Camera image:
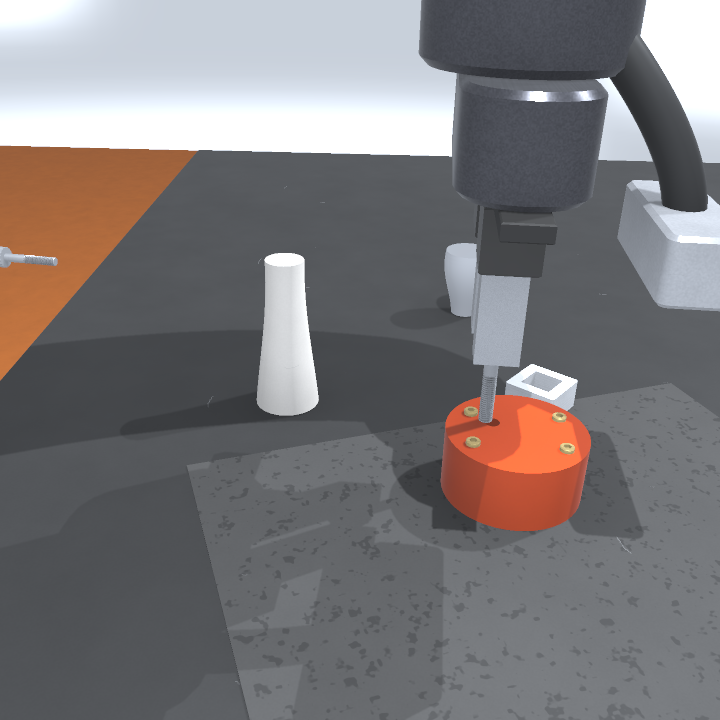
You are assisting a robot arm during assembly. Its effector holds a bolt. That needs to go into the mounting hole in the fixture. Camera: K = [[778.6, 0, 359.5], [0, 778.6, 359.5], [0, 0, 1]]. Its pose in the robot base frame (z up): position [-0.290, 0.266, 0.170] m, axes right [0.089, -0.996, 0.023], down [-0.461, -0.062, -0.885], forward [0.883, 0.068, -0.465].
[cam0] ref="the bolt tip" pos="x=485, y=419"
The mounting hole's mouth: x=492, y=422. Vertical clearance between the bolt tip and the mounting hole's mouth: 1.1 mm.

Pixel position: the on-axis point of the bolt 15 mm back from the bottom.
x=488, y=388

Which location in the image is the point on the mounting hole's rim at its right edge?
x=499, y=423

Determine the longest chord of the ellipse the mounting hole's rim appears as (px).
16

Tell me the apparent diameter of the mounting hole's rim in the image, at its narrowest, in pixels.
8

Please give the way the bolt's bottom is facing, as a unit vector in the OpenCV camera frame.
[-0.02, 0.89, 0.46]

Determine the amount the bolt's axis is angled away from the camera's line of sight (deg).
59

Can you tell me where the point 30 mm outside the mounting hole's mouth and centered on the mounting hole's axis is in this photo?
x=499, y=359

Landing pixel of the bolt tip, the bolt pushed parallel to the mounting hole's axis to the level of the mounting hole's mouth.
x=484, y=421

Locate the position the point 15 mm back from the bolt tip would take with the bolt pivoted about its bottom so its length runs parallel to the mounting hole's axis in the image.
x=488, y=388

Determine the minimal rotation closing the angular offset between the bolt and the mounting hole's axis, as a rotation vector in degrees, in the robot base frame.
[0, 0, 0]

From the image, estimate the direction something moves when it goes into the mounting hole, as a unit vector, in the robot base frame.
[0.00, 0.00, -1.00]

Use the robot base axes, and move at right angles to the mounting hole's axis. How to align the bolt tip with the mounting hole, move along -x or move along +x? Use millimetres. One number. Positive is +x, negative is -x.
-0.1

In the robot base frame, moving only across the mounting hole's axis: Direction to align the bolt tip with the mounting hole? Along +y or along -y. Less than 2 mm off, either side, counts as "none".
-y

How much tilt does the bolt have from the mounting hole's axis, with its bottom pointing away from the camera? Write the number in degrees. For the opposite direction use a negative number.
0

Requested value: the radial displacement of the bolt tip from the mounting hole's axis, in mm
3.0
